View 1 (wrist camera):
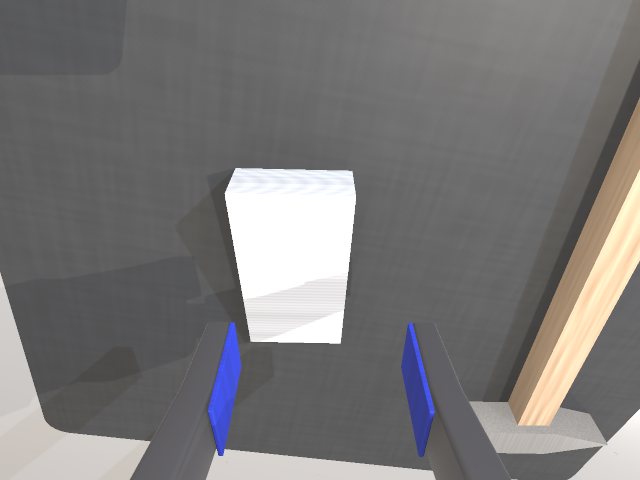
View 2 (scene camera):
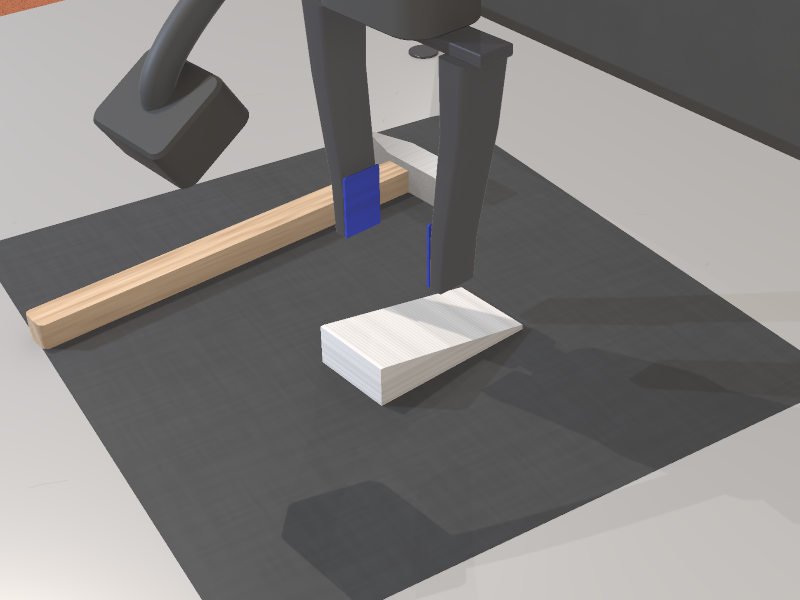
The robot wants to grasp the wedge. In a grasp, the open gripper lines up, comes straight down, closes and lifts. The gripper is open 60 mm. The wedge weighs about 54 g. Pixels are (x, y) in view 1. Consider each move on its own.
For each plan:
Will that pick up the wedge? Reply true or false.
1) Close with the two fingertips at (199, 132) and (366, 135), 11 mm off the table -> false
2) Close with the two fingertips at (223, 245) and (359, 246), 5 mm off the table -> true
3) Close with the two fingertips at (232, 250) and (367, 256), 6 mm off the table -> true
